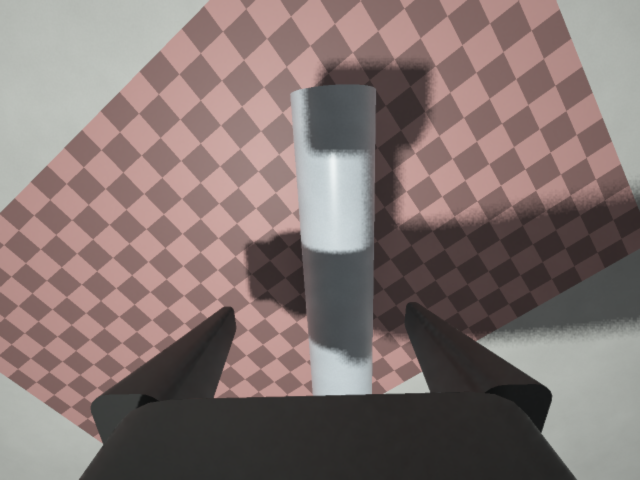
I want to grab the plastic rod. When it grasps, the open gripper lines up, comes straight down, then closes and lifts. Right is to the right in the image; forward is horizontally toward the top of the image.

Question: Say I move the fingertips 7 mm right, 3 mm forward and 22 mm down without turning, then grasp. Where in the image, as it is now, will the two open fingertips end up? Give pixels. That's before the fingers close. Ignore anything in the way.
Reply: [259, 288] and [406, 285]

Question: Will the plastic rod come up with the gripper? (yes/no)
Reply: no

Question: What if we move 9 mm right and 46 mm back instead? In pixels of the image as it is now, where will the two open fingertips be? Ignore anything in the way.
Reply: [261, 397] and [413, 394]

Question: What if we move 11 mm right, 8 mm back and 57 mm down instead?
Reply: [277, 276] and [395, 274]

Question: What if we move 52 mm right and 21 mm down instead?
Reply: [347, 294] and [494, 291]
